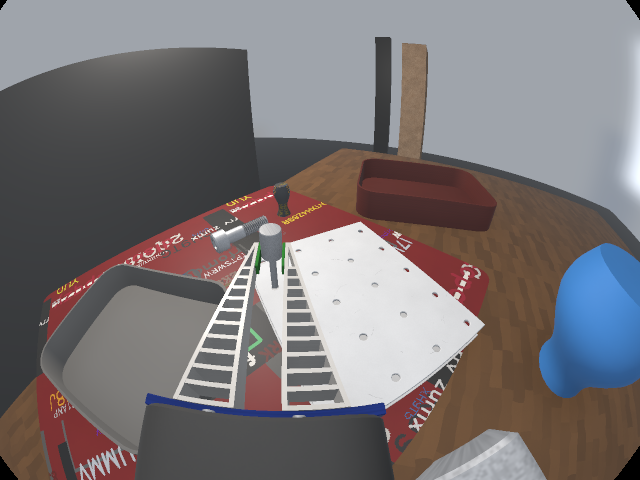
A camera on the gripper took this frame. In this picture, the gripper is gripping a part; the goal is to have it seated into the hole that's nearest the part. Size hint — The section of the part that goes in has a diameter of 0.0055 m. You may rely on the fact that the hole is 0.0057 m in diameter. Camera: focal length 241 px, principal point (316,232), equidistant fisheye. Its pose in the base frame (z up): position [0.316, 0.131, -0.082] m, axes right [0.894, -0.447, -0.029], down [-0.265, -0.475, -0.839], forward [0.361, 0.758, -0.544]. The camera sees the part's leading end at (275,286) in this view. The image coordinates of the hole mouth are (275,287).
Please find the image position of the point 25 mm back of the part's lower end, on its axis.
(273,265)
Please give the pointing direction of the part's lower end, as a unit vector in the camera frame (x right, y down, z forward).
[-0.05, 0.81, 0.58]
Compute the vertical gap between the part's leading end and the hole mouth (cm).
0.2
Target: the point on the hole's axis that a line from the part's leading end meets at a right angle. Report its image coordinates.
(274,285)
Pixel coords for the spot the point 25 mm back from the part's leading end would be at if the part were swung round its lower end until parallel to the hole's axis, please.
(270,264)
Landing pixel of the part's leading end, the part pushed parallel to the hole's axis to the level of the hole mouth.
(275,288)
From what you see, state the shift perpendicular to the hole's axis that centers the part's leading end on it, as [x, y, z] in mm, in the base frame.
[0.0, 0.8, 0.0]
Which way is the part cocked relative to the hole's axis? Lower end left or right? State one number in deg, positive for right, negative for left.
-3.6
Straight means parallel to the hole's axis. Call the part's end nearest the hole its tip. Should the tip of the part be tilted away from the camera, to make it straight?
No
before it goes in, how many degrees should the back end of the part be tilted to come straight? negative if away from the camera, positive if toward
-3.9°
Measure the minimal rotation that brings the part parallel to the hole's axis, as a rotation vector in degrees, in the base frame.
[-5, -3, 0]
